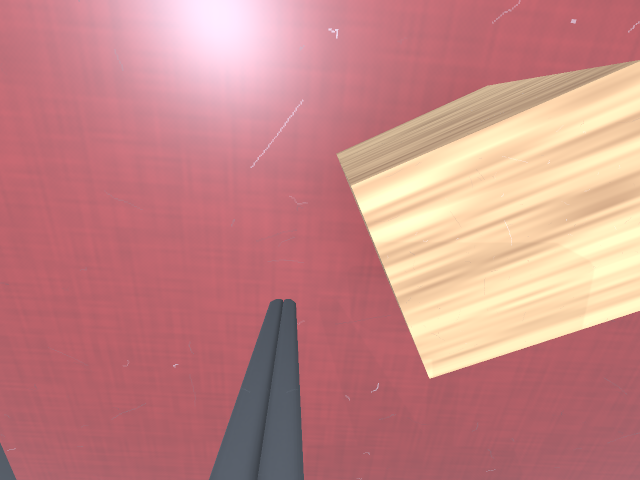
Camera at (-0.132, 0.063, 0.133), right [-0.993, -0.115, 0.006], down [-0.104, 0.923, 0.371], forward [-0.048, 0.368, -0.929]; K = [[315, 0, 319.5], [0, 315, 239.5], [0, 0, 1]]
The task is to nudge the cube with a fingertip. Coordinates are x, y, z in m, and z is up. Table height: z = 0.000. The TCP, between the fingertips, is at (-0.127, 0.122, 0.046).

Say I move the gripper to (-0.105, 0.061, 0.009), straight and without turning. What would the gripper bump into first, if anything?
Nothing

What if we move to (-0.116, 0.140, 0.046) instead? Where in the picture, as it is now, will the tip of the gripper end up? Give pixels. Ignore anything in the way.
(246, 347)

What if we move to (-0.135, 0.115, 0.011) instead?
(311, 246)

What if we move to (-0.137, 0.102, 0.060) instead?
(320, 275)

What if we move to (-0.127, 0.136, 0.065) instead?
(273, 385)

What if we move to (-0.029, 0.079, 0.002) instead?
(51, 125)

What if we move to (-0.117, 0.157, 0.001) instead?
(266, 311)

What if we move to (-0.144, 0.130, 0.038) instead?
(331, 315)
